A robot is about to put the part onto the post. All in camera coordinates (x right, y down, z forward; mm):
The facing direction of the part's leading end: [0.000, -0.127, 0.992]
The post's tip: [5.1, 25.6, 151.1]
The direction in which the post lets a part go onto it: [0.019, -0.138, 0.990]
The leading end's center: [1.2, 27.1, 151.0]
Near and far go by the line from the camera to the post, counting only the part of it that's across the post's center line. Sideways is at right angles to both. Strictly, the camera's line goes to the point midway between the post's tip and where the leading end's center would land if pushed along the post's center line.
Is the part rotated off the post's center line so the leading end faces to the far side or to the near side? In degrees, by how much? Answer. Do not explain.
far side, 1°

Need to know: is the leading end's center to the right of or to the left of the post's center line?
left

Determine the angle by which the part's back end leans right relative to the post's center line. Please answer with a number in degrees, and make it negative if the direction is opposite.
1

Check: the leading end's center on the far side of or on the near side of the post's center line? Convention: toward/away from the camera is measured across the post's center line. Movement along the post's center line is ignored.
far side
